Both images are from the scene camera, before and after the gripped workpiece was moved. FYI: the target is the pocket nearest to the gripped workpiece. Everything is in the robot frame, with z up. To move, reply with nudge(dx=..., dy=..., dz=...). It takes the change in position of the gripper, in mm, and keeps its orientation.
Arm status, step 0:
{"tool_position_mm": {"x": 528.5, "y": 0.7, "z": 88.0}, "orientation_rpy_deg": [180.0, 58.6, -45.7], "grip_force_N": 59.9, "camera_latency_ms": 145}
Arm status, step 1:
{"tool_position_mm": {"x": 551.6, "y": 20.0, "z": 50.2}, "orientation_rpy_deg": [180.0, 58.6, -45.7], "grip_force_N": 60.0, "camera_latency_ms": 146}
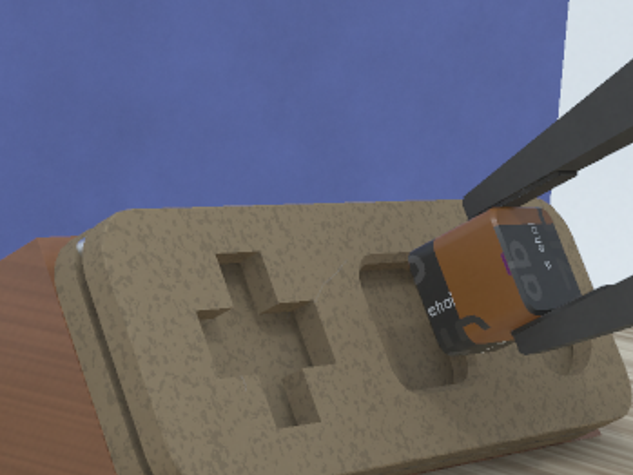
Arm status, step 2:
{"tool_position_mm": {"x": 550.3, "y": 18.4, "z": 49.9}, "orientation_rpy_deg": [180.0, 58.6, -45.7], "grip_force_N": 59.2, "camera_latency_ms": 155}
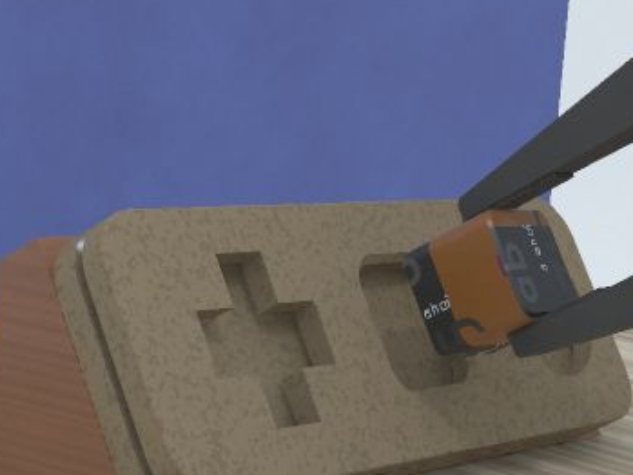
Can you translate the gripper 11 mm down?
nudge(dx=0.0, dy=0.0, dz=-11.0)
